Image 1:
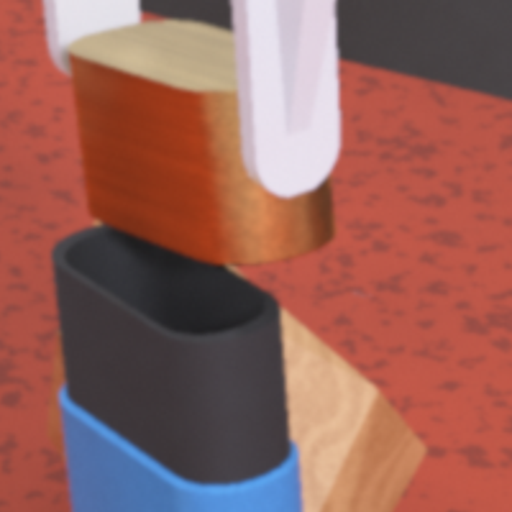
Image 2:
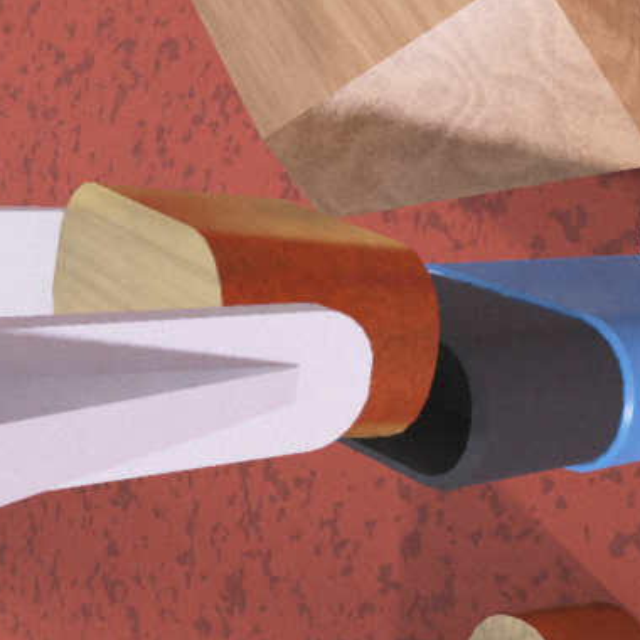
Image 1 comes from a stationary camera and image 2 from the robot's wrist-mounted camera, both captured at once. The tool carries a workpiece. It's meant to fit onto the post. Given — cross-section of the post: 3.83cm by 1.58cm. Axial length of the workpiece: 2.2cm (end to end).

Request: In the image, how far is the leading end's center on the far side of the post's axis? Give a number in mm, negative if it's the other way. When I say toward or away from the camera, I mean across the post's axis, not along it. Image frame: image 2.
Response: -2
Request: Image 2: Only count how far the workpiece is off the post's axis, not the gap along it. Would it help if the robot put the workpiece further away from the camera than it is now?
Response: Yes
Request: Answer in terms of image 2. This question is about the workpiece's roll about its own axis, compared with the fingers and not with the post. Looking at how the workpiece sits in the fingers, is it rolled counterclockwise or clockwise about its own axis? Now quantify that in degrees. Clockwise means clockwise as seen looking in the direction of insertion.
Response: 0°
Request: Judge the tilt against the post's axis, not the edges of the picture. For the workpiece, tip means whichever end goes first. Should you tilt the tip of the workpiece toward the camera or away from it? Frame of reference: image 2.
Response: away
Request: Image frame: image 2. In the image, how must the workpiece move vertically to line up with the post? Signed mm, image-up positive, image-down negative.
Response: -7 mm
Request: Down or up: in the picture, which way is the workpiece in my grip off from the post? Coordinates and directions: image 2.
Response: up
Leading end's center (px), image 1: [209, 223]
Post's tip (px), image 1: [163, 279]
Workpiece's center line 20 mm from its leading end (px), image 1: [192, 68]
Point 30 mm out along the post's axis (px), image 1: [143, 56]
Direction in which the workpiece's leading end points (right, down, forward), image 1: [0.08, 0.95, 0.30]
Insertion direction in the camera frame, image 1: [0.04, 0.90, 0.44]
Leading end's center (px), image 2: [327, 308]
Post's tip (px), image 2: [361, 377]
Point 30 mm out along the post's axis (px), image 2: [103, 407]
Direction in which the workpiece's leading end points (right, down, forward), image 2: [0.83, 0.07, 0.56]
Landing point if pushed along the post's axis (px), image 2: [365, 305]
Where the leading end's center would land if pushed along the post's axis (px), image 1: [212, 259]
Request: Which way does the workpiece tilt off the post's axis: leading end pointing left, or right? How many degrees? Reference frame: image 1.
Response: Right, 1°
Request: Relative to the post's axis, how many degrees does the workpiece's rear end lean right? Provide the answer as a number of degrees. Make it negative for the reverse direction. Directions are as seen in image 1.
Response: -1
